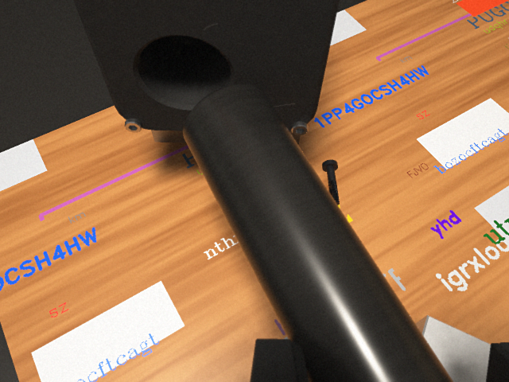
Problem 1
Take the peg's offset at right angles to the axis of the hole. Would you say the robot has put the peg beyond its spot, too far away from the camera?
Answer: Yes
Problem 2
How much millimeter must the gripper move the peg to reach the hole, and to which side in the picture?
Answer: 13 mm to the left
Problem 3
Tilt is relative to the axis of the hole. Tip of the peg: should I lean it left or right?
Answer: Right.
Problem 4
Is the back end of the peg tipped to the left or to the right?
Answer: right
